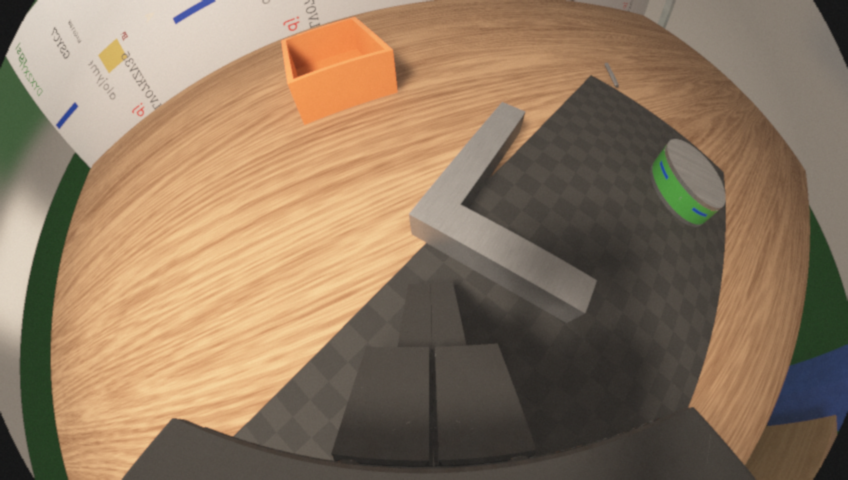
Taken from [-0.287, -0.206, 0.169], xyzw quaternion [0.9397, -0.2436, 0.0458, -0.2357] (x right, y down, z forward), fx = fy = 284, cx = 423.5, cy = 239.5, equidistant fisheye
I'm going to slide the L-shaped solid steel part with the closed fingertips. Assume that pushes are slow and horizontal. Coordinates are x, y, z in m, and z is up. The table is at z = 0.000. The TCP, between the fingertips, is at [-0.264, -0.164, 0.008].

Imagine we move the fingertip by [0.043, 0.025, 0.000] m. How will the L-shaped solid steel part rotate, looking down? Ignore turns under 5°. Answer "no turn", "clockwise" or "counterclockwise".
no turn

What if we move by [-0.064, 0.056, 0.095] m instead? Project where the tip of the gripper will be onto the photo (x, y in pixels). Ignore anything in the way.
[219, 173]

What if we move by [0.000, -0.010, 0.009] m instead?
[439, 307]
